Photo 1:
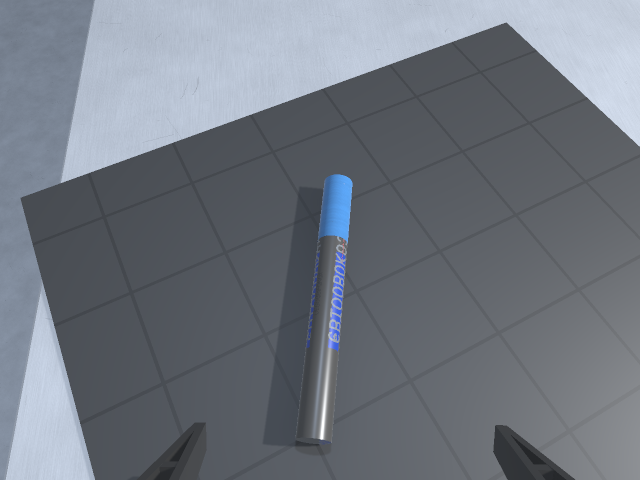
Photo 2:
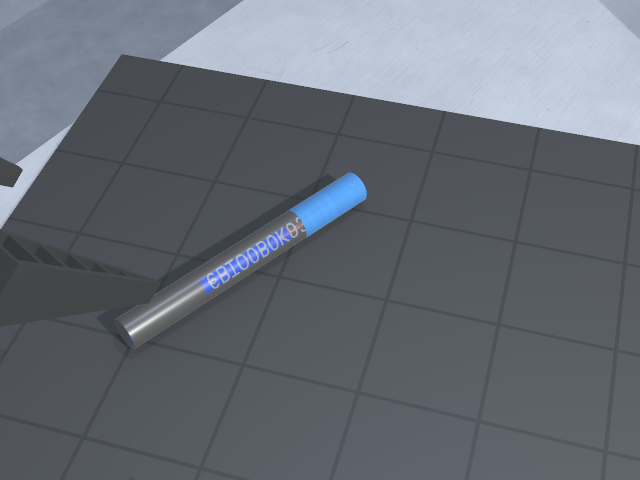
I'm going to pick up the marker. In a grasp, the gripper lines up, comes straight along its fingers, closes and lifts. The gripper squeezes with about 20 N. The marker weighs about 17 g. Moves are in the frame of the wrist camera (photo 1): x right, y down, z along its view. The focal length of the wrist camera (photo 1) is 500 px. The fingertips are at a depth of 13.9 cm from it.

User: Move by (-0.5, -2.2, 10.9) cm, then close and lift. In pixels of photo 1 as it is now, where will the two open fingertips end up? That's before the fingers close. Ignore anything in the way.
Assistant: (247, 305) and (408, 306)

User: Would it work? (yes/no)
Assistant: yes
